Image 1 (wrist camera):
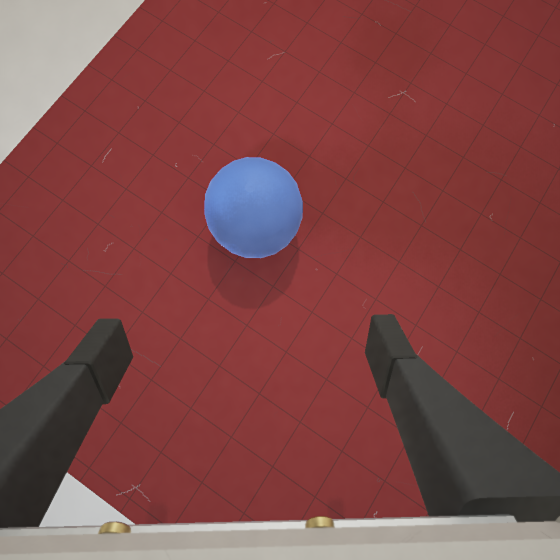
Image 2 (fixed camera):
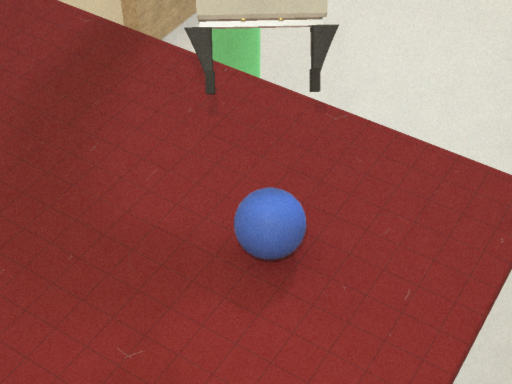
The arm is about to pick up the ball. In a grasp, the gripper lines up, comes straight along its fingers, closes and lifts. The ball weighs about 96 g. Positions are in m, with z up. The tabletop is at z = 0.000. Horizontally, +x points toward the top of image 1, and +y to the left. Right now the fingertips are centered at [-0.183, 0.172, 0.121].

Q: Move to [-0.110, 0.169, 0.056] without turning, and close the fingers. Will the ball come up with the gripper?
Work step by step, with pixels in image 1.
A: Open fingertips: [192, 215] and [337, 213]
Their height above the table: 0.056 m
Way in: clear.
The fingers overlap it by 0.008 m from their tips.
They meet a corner or a slope.
That's too steep for friction to hold.
Answer: No.

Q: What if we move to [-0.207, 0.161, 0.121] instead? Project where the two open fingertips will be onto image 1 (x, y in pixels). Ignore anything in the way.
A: [153, 409] and [400, 403]

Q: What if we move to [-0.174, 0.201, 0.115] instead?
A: [63, 315] and [290, 311]

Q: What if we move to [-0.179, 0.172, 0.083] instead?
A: [164, 329] and [344, 326]

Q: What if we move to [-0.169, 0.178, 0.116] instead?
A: [122, 302] and [346, 299]
